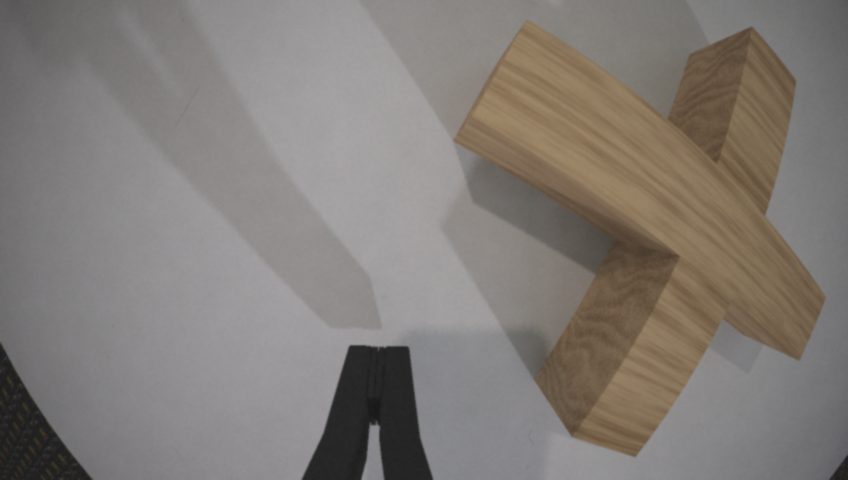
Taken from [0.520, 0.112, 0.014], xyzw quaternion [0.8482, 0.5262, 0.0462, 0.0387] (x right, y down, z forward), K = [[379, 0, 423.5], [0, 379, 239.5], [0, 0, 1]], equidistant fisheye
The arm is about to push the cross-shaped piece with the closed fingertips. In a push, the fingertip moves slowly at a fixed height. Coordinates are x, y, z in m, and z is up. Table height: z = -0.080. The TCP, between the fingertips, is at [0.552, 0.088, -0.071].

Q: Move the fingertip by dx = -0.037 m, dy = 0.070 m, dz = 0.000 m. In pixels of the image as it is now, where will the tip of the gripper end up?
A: [570, 99]

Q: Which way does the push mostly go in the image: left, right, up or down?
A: up

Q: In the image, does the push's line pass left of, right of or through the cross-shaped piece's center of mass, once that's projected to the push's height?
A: Left of it

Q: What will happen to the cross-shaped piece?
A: It slides, and turns clockwise by about 20° (seen from above).
